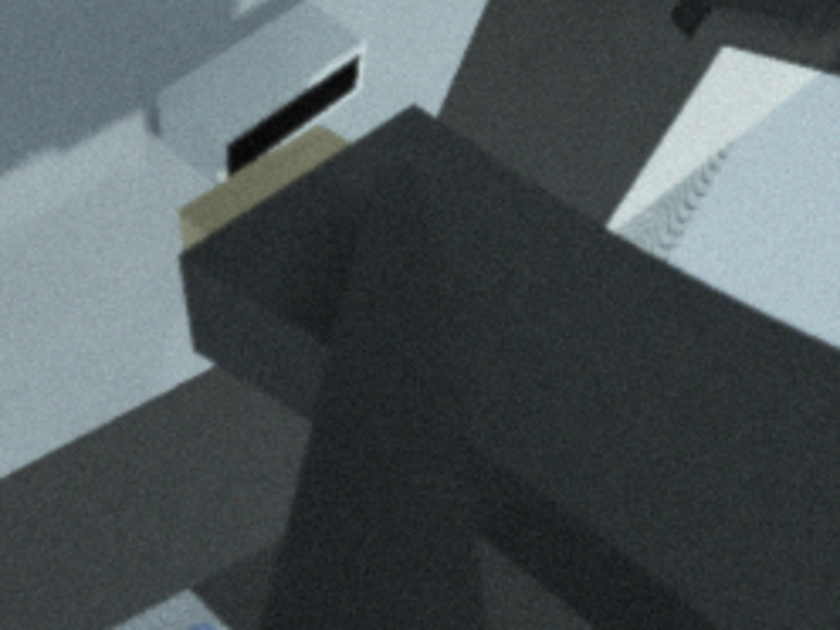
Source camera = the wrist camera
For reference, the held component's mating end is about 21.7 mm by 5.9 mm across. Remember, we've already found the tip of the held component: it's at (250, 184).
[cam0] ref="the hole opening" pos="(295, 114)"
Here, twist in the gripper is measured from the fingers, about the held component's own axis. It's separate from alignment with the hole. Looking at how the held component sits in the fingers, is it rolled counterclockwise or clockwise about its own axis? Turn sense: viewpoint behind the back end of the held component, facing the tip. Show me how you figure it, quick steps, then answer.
Across its tip, its midline runs from (180, 229) to (314, 144)
Square in the fingers, that would run from (181, 234) to (314, 138)
So it's rolled about 5° clockwise
Final answer: clockwise
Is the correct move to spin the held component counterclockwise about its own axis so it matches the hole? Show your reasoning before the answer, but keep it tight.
Across its tip, its midline runs from (180, 229) to (314, 144)
Matched to the hole, that would run from (181, 234) to (314, 138)
So it's rolled about 5° clockwise
Final answer: yes
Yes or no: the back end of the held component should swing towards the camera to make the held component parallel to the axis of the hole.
no
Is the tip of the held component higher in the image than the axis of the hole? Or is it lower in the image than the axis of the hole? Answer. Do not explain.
lower
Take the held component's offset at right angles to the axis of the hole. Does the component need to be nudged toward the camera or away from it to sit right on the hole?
Away from it
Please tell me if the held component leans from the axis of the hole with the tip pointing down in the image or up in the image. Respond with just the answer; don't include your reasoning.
down
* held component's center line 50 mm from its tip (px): (619, 418)
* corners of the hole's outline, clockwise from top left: (226, 144), (360, 52), (357, 88), (227, 181)
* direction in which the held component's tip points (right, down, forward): [-0.74, -0.43, 0.51]
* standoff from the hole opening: 4.2 mm
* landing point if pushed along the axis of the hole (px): (225, 164)
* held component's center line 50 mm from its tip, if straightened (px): (604, 469)
